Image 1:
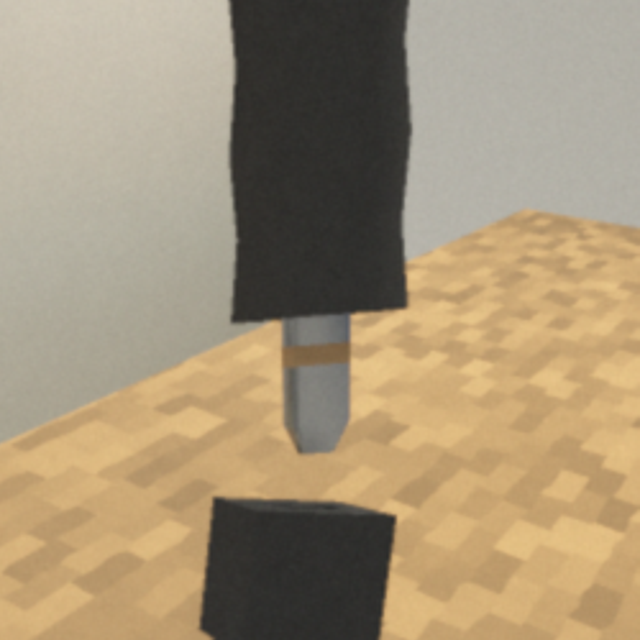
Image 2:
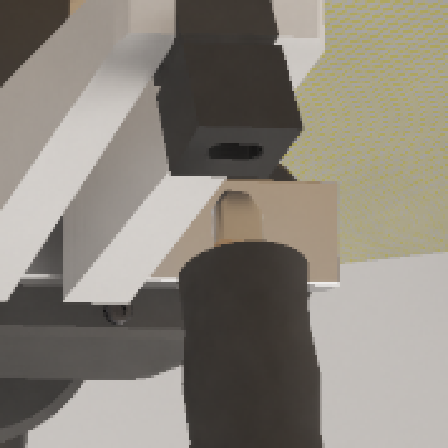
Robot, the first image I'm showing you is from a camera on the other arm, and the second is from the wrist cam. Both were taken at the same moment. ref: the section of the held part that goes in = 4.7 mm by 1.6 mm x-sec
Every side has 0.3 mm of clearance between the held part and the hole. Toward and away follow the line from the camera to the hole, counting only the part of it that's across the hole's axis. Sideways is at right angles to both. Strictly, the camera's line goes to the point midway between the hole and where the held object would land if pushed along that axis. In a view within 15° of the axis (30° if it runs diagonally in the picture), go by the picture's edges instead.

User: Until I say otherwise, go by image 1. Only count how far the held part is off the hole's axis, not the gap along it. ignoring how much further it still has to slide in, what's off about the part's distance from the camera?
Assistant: it's too close

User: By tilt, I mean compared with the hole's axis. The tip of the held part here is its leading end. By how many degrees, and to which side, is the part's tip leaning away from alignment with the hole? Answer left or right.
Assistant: 6 degrees, right

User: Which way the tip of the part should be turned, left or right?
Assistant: It should be turned to the left.
